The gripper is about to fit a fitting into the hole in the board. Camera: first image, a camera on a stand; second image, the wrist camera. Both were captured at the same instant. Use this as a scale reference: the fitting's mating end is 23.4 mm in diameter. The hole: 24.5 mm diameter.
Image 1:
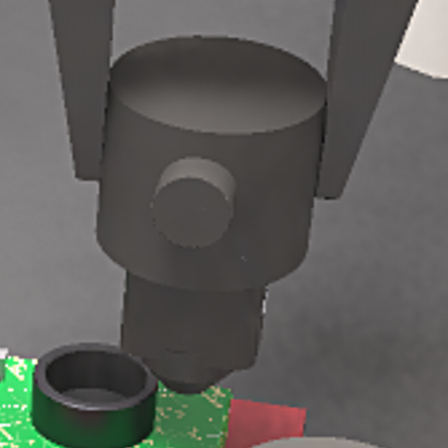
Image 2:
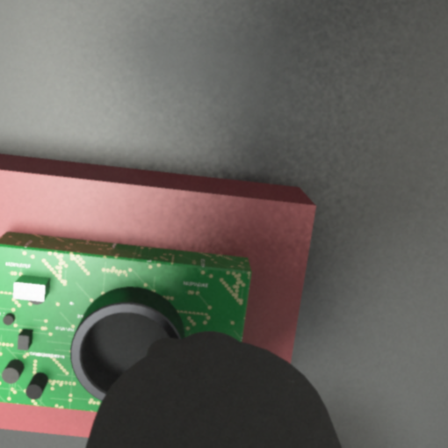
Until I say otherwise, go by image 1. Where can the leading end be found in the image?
[186, 381]
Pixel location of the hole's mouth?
[95, 374]
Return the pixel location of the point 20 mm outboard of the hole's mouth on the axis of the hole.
[101, 303]
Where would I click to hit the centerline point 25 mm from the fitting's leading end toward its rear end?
[195, 292]
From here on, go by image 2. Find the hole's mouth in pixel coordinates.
[126, 356]
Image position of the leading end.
[208, 360]
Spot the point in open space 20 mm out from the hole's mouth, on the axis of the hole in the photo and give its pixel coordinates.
[117, 395]
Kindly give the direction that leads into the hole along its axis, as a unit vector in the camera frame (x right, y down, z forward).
[0.00, -0.23, 0.97]
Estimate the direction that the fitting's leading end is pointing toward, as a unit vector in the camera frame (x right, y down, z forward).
[0.00, -0.23, 0.97]
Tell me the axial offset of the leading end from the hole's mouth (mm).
1 mm
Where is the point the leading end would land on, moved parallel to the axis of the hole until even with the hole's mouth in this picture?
[208, 359]
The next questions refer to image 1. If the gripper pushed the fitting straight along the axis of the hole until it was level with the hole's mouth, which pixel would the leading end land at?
[186, 384]
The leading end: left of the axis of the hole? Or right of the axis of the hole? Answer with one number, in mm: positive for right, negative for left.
22
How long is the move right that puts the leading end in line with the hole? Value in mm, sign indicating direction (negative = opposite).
-22
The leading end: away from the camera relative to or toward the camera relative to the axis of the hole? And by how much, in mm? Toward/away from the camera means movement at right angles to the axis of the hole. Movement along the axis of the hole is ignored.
Toward, 1 mm
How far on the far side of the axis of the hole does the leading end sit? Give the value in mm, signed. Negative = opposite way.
-1
